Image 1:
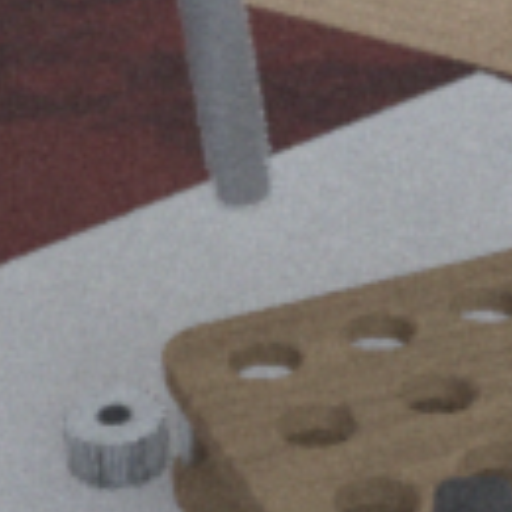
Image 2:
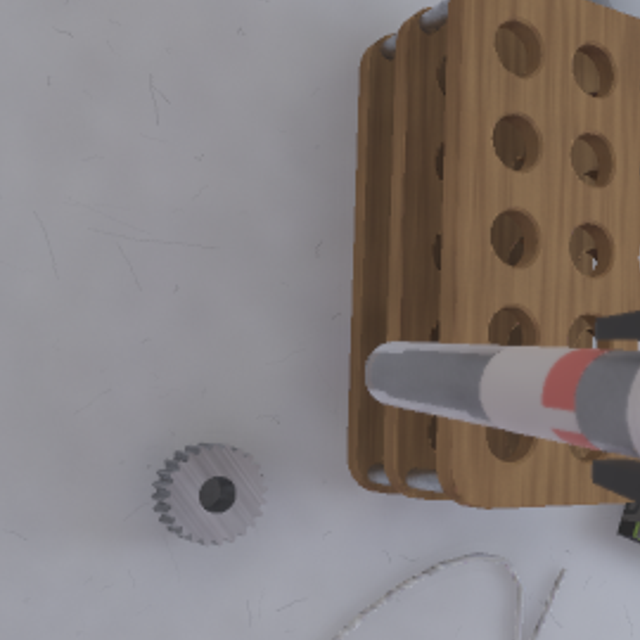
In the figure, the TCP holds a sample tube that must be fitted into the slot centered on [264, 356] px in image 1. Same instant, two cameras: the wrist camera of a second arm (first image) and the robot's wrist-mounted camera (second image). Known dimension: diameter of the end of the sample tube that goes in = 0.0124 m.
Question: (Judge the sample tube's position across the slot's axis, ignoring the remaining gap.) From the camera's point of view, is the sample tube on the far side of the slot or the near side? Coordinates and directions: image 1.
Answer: The far side
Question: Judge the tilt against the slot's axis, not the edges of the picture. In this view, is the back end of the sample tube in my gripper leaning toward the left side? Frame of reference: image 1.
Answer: Yes
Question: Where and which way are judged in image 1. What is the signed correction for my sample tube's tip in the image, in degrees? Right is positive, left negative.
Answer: -7°
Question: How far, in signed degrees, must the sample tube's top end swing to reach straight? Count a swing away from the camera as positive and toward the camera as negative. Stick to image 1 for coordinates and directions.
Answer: -4°
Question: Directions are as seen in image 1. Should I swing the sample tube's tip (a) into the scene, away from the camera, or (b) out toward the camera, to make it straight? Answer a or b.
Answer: a
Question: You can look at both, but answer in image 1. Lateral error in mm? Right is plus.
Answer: -2.3 mm
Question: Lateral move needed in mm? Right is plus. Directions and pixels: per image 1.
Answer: 2.3 mm
